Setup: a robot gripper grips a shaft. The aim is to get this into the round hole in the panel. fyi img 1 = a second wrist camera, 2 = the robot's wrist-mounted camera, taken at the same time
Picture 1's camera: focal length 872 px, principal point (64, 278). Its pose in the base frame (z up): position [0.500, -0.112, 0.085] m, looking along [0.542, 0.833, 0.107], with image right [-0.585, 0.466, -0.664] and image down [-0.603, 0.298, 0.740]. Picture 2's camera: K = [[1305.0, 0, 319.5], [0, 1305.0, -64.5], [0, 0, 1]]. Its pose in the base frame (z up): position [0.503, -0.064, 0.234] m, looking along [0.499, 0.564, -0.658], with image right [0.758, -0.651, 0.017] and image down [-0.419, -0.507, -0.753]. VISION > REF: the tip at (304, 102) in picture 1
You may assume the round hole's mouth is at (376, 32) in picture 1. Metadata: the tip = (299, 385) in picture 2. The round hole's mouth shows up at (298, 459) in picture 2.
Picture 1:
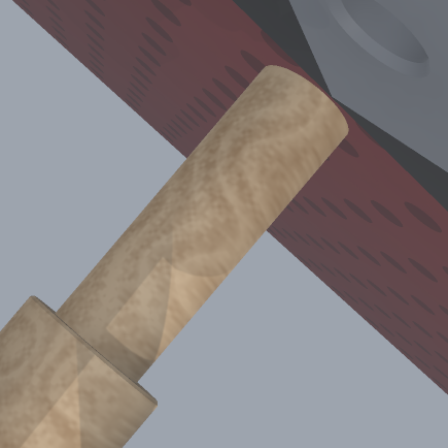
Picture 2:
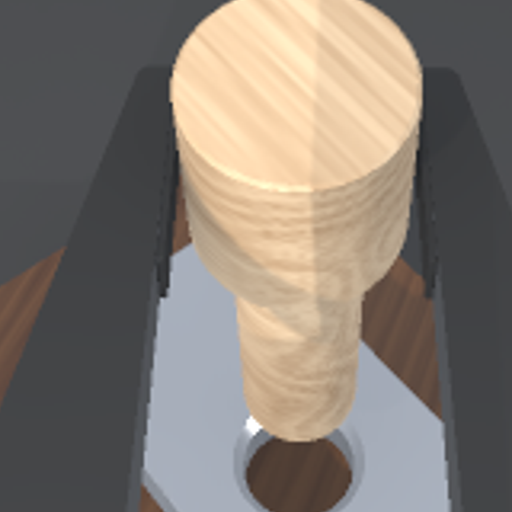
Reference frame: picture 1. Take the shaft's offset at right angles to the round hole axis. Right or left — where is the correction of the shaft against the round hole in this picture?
Right
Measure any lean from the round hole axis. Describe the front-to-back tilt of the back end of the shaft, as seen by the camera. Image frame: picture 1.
Leaning toward the camera
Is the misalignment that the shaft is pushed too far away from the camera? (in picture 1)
Yes
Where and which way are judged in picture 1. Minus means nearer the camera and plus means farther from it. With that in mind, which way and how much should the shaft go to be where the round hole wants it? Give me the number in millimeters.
-4.5 mm
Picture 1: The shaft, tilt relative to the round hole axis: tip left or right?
left
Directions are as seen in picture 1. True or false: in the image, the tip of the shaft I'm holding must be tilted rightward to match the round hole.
True
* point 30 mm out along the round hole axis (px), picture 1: (241, 180)
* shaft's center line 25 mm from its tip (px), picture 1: (203, 221)
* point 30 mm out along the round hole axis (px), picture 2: (300, 354)
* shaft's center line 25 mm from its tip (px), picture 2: (299, 309)
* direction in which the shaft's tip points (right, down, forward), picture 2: [-0.01, 0.67, 0.75]
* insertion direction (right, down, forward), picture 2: [-0.02, 0.75, 0.66]
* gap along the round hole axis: 13.9 mm
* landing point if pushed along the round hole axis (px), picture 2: (299, 431)
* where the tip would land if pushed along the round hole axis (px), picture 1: (365, 35)
